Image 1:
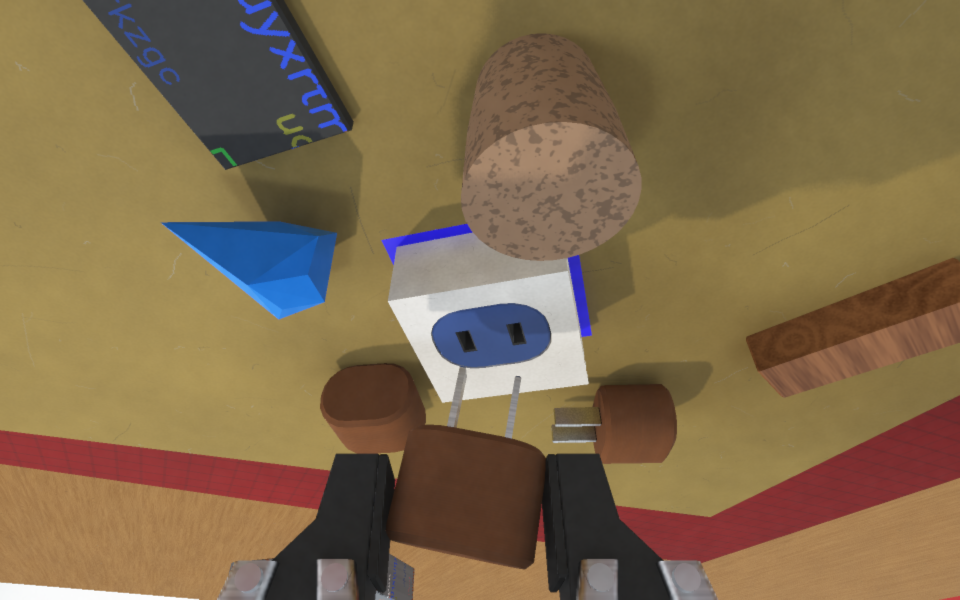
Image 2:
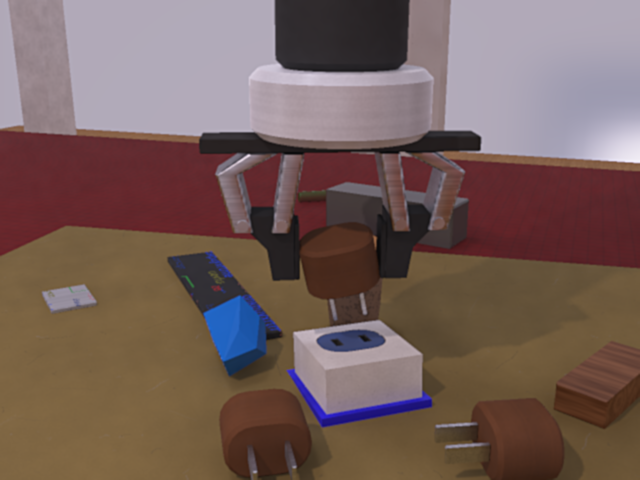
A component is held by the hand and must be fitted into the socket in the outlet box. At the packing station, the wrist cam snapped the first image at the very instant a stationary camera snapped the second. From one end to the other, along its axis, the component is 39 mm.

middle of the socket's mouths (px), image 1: [491, 338]
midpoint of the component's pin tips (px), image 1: [490, 375]
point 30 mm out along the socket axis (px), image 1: [492, 449]
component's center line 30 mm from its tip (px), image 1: [465, 510]
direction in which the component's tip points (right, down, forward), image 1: [0.19, -0.88, 0.44]
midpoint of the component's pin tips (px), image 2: [349, 313]
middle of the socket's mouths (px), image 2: [350, 340]
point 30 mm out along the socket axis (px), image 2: [349, 273]
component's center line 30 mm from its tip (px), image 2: [338, 254]
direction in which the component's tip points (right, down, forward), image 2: [0.18, 0.85, 0.50]
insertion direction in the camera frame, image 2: [0.02, 0.97, 0.23]
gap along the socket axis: 11.8 mm
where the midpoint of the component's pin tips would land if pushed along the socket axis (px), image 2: [350, 339]
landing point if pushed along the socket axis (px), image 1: [490, 335]
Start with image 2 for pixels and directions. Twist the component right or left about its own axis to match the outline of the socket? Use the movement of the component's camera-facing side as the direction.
right
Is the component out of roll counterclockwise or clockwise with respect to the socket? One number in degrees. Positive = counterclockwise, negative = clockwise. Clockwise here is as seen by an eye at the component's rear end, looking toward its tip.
-15
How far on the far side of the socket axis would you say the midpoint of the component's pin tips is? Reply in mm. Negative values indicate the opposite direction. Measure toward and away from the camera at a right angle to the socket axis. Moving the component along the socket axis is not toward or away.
0.9
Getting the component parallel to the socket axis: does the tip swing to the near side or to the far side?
near side
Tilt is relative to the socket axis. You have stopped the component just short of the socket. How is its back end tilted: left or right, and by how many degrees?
Left, 8°
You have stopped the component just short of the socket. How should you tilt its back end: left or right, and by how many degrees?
Right, 8°
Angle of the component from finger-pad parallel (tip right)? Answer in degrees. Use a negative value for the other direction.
11
